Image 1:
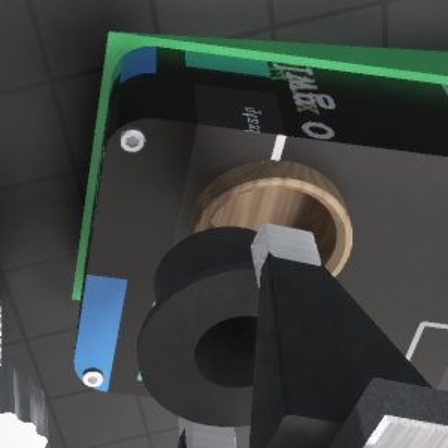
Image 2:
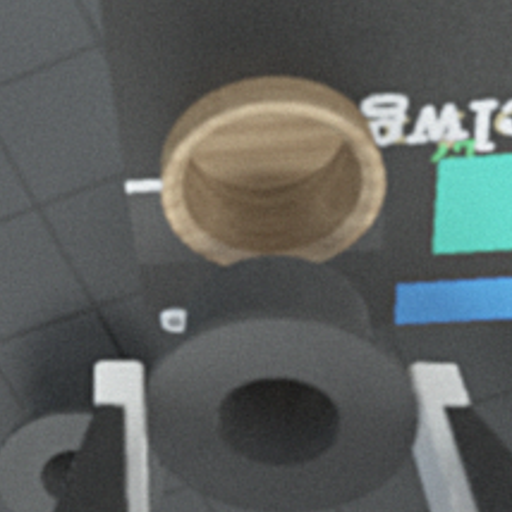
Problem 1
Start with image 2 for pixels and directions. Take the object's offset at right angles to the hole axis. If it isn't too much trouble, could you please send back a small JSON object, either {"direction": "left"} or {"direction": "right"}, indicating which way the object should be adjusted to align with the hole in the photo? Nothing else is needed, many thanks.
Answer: {"direction": "right"}
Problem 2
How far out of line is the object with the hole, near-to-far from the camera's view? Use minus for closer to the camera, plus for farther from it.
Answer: +12.5 mm
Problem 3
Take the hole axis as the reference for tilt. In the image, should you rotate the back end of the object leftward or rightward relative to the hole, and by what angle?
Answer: Rightward, 3°
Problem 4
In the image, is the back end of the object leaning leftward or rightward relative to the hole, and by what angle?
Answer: Leftward, 3°
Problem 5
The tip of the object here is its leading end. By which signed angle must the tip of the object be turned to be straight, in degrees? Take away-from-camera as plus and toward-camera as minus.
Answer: -6°
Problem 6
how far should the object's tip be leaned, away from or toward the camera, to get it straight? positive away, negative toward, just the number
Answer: -6°
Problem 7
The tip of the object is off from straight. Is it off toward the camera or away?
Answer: away
